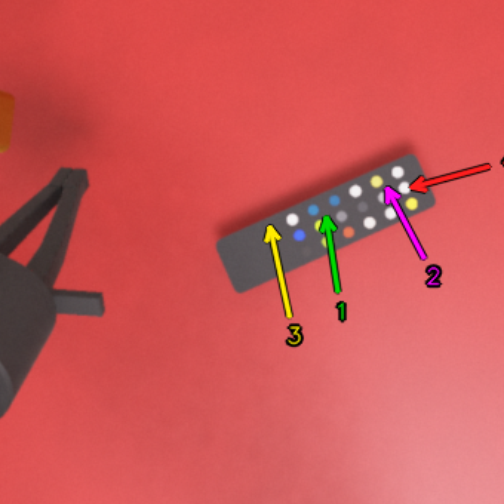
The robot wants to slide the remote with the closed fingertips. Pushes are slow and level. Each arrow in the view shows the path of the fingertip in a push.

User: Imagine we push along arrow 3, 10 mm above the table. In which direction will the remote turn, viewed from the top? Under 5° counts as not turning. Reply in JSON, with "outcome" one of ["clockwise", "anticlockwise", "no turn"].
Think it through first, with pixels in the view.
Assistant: The push goes from (289, 316) to (270, 227).
In the view, it goes mostly up.
The center of mass is at (326, 222).
The push's line passes left of the center of mass.
Pushing up, left of the center of mass, turns it clockwise.
Answer: {"outcome": "clockwise"}
